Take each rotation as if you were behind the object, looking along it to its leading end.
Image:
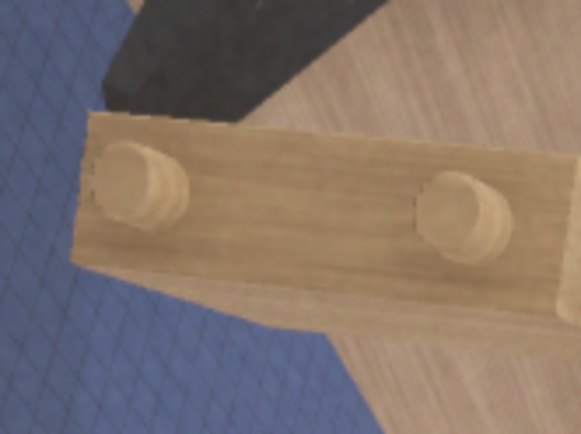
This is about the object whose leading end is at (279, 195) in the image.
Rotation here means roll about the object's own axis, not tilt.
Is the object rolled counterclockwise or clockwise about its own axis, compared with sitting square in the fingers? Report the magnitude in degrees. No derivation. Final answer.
clockwise, 15°
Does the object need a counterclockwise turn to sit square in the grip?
yes
